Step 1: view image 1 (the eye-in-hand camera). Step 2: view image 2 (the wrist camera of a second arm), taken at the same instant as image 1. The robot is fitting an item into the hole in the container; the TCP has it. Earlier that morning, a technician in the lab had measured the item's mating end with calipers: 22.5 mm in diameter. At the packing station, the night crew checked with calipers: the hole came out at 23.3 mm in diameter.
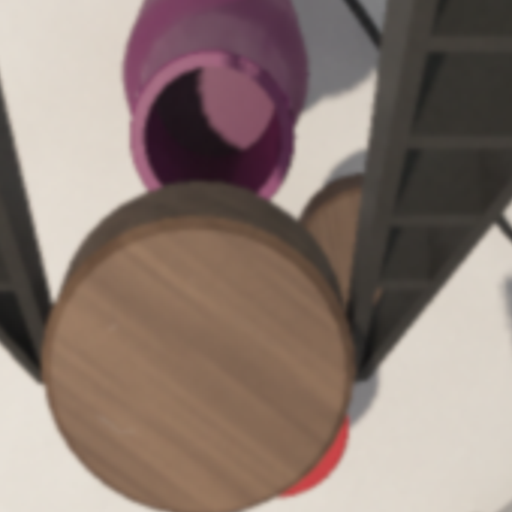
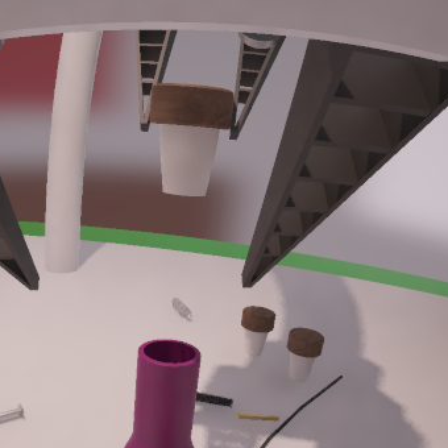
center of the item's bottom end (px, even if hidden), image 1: (205, 257)
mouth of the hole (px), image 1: (212, 140)
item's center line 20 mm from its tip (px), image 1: (202, 307)
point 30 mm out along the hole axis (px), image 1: (210, 183)
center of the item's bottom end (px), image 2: (184, 193)
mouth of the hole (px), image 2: (169, 351)
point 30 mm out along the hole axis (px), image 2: (175, 286)
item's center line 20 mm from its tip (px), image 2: (188, 143)
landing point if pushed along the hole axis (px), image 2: (169, 351)
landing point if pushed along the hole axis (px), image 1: (212, 139)
